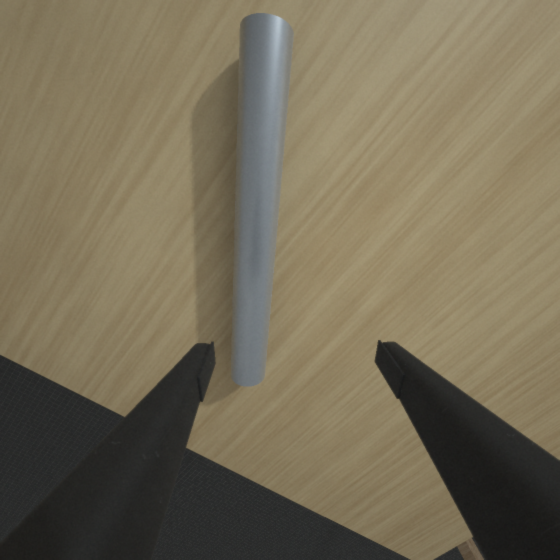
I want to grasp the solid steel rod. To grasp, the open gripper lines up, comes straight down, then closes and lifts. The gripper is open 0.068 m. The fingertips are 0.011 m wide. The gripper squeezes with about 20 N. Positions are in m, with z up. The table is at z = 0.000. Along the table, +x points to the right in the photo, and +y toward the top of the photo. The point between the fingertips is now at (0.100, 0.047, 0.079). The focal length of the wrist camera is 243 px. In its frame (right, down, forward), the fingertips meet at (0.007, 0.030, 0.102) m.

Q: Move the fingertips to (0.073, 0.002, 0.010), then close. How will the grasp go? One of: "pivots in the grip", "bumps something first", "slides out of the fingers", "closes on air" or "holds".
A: pivots in the grip

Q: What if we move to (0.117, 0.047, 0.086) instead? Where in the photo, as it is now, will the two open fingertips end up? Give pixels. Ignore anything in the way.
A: (256, 363) and (427, 361)

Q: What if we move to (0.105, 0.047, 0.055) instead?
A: (236, 322) and (367, 322)

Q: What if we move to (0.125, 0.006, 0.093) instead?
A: (277, 451) and (435, 448)
